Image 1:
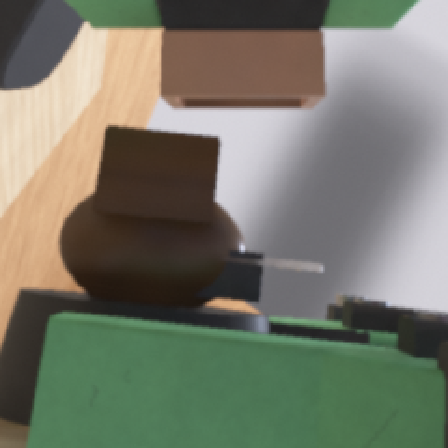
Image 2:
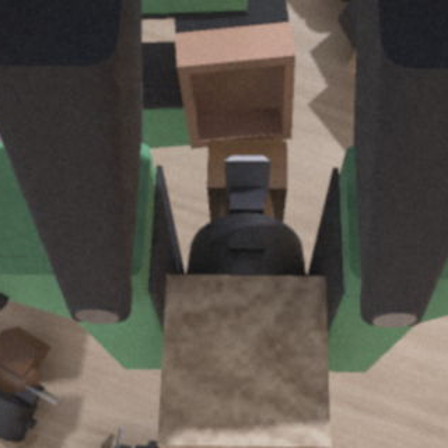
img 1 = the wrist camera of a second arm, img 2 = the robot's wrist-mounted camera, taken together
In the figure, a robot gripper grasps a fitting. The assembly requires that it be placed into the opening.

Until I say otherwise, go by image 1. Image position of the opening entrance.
(242, 103)
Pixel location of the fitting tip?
(166, 138)
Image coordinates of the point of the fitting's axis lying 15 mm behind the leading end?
(147, 278)
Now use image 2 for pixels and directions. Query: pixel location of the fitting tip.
(247, 161)
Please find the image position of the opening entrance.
(239, 105)
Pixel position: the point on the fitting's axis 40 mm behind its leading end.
(244, 394)
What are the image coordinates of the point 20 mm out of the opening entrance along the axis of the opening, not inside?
(250, 209)
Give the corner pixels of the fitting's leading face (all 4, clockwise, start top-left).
(210, 139), (285, 140), (280, 181), (213, 181)
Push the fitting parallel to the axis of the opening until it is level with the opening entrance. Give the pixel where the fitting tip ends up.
(245, 143)
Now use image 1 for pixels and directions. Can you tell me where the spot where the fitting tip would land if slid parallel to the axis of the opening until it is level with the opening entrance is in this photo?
(167, 103)
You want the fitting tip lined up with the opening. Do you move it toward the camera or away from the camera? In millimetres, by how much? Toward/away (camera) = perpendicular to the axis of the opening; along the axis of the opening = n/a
Toward, 1.1 mm
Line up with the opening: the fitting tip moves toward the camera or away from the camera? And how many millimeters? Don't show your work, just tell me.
Toward, 1.1 mm
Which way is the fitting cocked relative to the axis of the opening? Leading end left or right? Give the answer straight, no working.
Right
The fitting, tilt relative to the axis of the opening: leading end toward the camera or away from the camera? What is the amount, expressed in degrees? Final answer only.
Away, 6°
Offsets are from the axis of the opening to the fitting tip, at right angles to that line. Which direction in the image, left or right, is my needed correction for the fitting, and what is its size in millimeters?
Right, 8.7 mm
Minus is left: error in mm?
-8.7 mm
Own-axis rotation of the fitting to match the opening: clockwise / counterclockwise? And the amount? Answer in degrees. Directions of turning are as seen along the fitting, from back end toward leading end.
Counterclockwise, 2°
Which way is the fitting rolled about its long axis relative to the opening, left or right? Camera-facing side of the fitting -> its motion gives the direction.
Right
